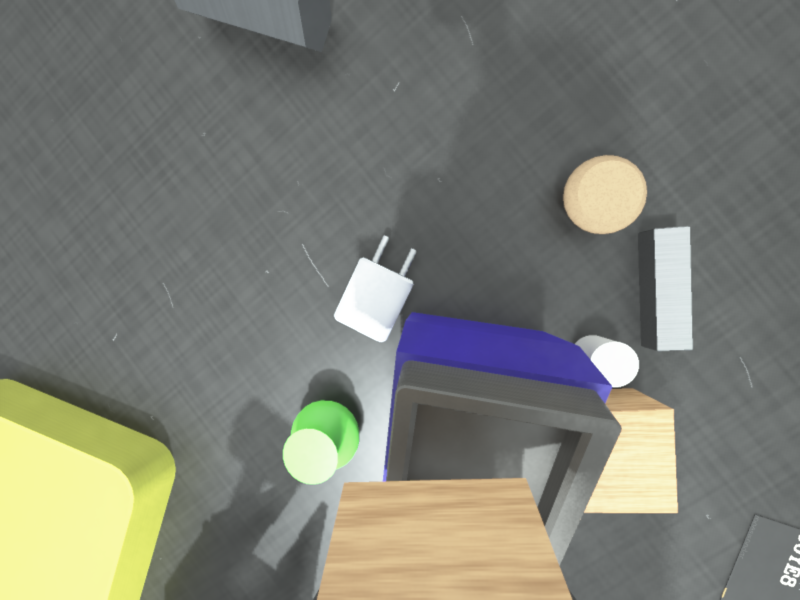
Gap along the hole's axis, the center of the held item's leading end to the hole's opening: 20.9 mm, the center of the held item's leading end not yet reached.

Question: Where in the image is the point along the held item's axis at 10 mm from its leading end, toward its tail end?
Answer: (439, 574)
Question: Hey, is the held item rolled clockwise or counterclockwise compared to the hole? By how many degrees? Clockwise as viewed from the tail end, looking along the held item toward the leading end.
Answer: Counterclockwise, 10 degrees
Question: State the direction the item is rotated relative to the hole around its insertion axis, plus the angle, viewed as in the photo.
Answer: counterclockwise, 10°
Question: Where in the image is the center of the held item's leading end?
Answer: (436, 538)
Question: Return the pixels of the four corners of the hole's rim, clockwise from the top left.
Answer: (417, 407), (584, 437), (540, 545), (401, 515)
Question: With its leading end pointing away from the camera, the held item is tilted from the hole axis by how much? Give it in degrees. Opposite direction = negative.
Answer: -1
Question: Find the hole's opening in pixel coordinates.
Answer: (483, 480)
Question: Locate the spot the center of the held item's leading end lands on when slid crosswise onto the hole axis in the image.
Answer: (490, 539)
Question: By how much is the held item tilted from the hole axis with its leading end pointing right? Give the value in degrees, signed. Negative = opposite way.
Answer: -6
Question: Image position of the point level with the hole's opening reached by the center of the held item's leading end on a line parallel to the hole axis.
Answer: (438, 481)
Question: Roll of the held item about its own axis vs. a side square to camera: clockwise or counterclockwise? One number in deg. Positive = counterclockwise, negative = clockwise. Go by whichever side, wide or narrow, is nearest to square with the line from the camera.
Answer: 0
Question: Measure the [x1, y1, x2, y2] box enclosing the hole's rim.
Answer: [401, 407, 584, 545]
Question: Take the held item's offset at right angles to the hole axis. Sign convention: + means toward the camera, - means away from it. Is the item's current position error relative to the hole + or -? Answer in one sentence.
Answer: The error is -.
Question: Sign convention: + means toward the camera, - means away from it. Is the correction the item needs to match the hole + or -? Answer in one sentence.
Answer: The correction is +.
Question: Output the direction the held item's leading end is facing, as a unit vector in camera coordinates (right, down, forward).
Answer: [0.04, -0.36, 0.93]
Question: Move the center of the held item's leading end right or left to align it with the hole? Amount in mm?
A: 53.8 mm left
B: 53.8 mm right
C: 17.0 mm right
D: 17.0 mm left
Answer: C
